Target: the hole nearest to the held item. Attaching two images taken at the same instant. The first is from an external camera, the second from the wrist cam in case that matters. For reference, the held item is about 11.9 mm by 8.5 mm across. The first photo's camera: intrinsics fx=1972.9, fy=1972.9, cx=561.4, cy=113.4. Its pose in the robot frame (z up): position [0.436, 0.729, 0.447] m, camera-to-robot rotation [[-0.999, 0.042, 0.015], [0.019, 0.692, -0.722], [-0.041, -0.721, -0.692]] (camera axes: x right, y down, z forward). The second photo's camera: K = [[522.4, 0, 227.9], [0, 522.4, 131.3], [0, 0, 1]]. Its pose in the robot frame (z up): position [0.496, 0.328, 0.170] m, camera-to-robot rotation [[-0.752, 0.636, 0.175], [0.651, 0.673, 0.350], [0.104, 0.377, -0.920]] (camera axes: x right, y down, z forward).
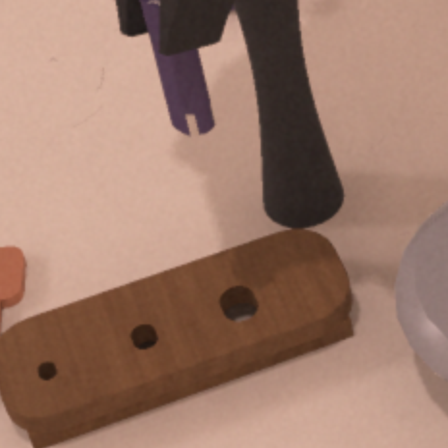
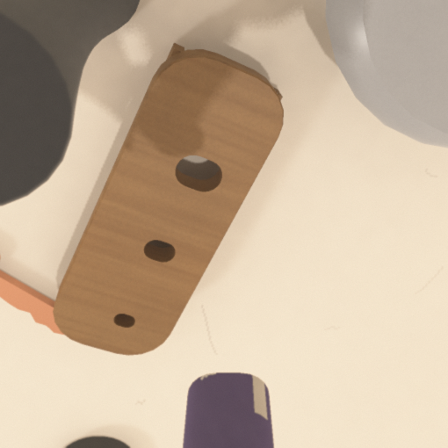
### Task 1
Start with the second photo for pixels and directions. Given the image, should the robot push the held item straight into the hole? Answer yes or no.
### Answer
No. Tilt the held item's tail end 6° right and 4° to the far side, pivoting on its tip. Twist it 26° clockwise, as seen from its tail end. Shift the held item 0.5 mm left and 1.2 mm to the near side. Then guide it straight in.
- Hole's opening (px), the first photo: (238, 303)
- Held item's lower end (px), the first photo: (193, 122)
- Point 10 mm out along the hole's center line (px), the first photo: (232, 278)
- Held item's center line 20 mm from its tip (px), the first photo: (177, 56)
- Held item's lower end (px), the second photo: (228, 396)
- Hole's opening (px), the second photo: (198, 173)
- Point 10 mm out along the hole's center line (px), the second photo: (201, 192)
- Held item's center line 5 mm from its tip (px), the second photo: (228, 425)
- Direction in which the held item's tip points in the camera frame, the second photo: [0.00, -0.32, 0.95]
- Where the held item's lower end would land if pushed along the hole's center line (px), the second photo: (201, 177)
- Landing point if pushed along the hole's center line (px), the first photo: (237, 307)
